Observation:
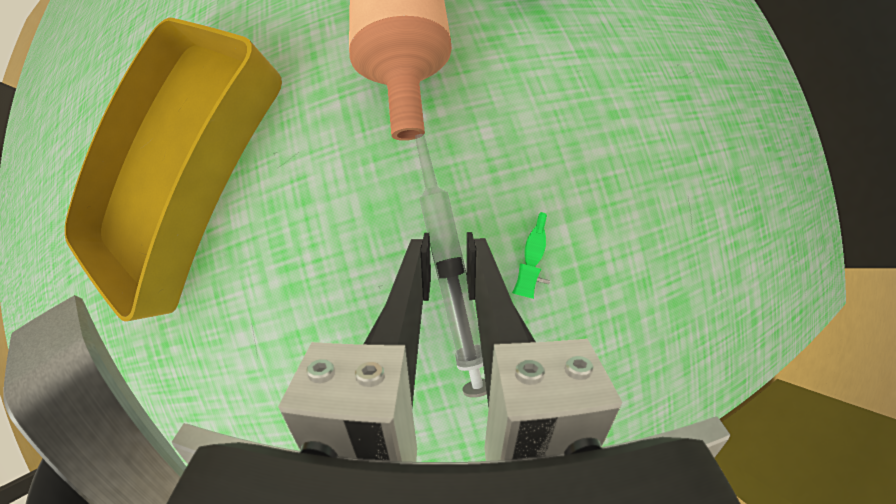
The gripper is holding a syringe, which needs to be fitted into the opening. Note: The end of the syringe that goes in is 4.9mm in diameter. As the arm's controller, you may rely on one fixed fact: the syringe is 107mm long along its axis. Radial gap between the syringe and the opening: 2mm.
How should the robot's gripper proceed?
Swing the syringe's tail end 7° left and 5° towards the camera, pivoting on its tip. Move the syringe 4.4 mm left and 1.4 mm towards the camera. Then guide it straight in.
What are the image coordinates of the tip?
[419, 135]
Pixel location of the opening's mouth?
[408, 134]
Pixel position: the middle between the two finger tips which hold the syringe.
[448, 255]
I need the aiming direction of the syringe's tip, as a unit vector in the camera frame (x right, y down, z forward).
[-0.23, -0.97, -0.08]
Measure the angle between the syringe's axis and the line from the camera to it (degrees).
74°
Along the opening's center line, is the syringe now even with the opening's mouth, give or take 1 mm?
Yes
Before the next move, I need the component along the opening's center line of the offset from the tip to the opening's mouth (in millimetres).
0.4 mm
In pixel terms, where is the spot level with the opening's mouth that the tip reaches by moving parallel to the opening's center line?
[419, 134]
